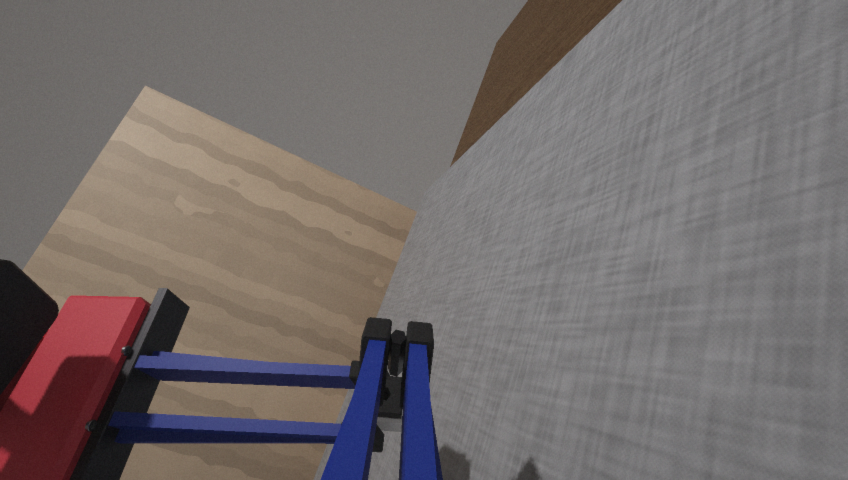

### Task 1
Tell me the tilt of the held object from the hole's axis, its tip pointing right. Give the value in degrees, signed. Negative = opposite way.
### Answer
0
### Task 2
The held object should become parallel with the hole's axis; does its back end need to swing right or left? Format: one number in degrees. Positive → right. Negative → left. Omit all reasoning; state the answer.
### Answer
0
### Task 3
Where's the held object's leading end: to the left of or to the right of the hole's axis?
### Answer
right
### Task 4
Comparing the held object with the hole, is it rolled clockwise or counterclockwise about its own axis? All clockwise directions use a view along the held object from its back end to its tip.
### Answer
clockwise
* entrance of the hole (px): [383, 393]
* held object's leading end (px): [395, 369]
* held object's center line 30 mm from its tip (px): [398, 338]
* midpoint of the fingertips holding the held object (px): [396, 352]
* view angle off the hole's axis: 15°
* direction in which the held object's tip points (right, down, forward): [-0.08, 0.56, 0.82]
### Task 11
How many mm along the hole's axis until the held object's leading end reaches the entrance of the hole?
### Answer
Unclear from nearly end-on: roughly 23 to 43 mm. A look from the side would settle it.
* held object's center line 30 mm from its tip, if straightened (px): [398, 338]
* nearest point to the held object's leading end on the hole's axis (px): [384, 371]
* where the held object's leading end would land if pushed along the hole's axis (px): [393, 392]
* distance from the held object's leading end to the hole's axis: 4 mm
